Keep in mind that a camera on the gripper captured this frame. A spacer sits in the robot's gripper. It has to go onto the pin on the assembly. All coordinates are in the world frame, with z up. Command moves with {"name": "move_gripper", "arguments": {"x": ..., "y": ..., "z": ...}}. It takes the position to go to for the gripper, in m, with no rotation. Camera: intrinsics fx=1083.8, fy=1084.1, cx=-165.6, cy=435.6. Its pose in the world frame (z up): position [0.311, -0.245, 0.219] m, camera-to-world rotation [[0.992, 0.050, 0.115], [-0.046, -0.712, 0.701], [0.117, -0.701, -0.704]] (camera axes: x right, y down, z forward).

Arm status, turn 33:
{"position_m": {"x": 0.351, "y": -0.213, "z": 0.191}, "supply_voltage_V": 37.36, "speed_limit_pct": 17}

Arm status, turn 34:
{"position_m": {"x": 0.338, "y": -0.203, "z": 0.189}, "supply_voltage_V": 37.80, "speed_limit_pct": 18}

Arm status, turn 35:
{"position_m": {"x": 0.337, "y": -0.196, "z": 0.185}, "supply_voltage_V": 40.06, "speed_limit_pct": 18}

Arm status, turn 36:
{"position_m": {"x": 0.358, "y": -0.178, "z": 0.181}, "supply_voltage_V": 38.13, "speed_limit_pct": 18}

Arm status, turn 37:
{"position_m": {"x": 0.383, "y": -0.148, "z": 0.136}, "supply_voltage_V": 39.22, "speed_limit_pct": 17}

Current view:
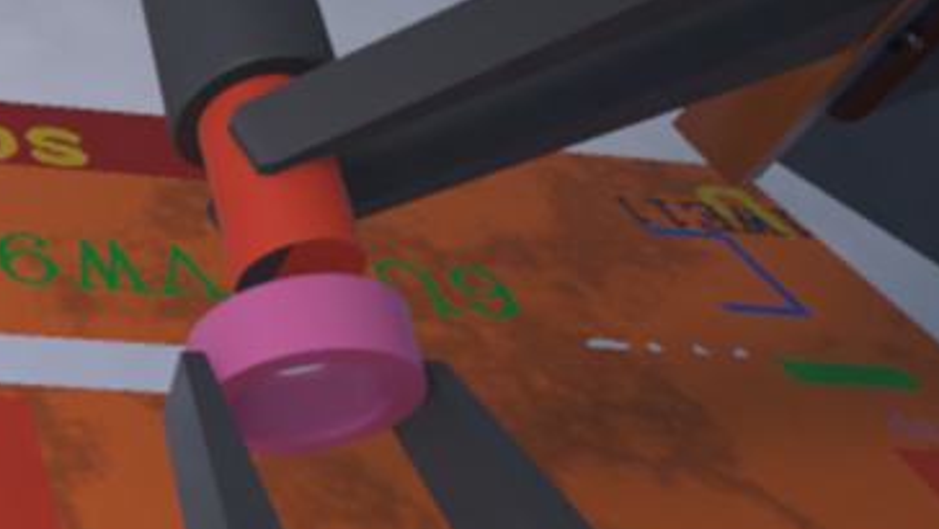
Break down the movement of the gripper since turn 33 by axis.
{"x": 0.032, "y": 0.065, "z": -0.055}
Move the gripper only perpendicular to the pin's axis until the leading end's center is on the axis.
{"name": "move_gripper", "arguments": {"x": 0.387, "y": -0.148, "z": 0.135}}
